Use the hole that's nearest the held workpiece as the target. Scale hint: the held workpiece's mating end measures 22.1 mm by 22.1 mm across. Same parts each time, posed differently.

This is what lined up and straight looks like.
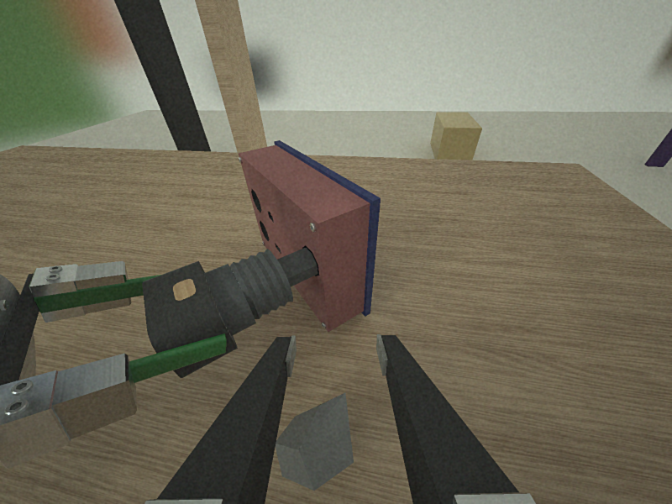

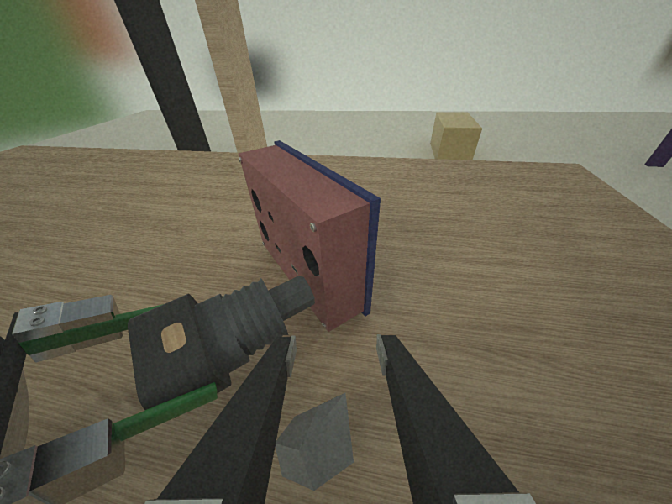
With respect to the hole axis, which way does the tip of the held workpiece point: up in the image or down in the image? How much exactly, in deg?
up, 0.5°
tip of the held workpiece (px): [307, 289]
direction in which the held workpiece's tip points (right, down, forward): [0.85, -0.40, 0.35]

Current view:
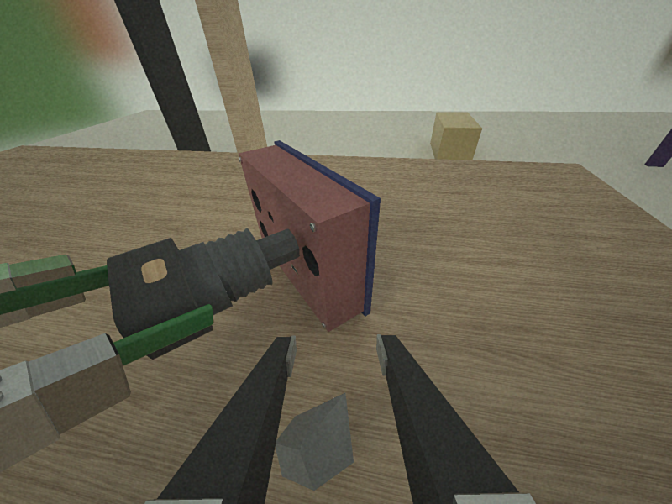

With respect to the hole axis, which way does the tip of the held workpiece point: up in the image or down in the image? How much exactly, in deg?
0.0°
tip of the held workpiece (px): [292, 242]
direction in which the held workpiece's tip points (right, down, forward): [0.83, -0.38, 0.41]

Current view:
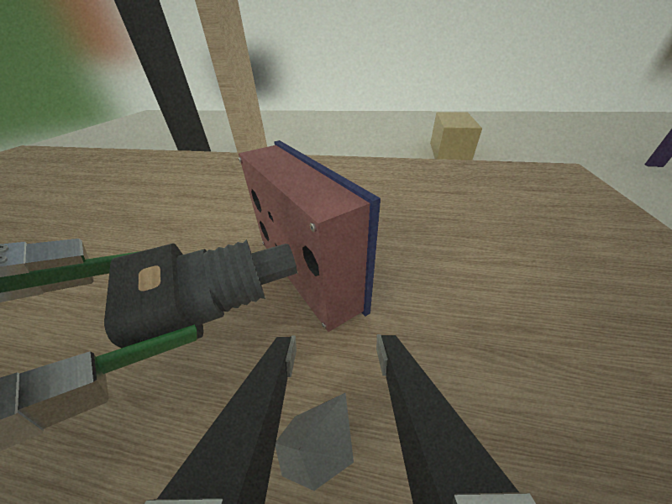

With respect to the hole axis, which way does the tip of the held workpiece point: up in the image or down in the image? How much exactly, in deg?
down, 6.6°
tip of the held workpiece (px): [292, 258]
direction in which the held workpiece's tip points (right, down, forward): [0.91, -0.29, 0.28]

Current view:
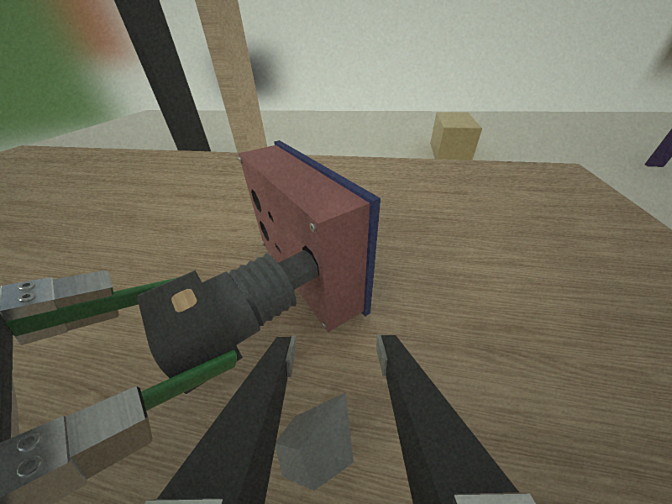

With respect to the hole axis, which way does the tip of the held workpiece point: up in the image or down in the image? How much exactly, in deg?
up, 3.4°
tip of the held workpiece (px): [309, 263]
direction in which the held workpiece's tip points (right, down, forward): [0.78, -0.42, 0.47]
